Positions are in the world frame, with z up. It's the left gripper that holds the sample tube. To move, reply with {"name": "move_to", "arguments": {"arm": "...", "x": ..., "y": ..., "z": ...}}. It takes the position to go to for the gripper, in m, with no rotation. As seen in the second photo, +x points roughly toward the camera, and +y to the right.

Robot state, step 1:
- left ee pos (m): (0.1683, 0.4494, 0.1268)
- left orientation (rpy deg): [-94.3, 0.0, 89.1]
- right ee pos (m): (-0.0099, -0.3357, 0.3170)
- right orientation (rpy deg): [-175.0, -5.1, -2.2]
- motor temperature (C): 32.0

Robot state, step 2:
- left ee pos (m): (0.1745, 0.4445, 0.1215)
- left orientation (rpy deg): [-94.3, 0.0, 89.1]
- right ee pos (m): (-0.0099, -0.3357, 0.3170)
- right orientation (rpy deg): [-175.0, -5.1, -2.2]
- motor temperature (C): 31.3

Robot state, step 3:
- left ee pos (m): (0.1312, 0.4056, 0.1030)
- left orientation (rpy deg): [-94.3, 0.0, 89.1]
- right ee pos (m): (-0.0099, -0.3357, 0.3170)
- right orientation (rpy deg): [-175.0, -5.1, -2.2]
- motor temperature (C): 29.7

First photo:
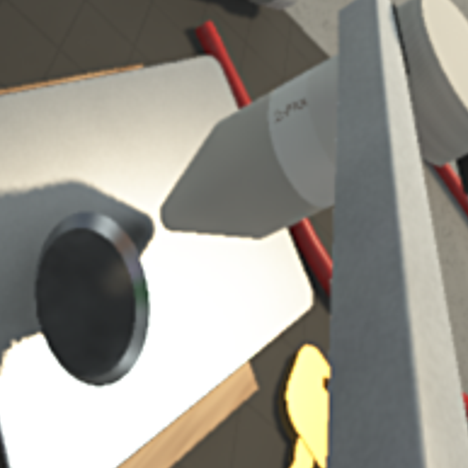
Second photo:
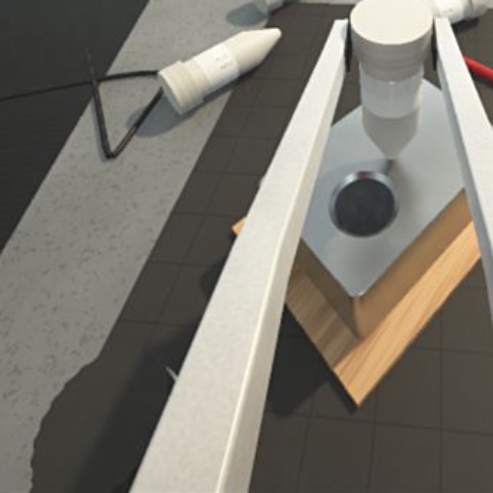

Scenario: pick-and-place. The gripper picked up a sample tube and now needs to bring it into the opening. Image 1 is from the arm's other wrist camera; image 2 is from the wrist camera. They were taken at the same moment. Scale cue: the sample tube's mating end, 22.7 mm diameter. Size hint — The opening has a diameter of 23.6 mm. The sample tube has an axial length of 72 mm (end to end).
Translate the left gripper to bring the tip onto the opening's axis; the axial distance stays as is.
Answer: {"name": "move_to", "arguments": {"arm": "left", "x": 0.1502, "y": 0.3950, "z": 0.1030}}
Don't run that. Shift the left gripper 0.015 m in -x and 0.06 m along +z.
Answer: {"name": "move_to", "arguments": {"arm": "left", "x": 0.1162, "y": 0.4056, "z": 0.1630}}
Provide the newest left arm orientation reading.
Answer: [-94.3, 0.0, 89.1]
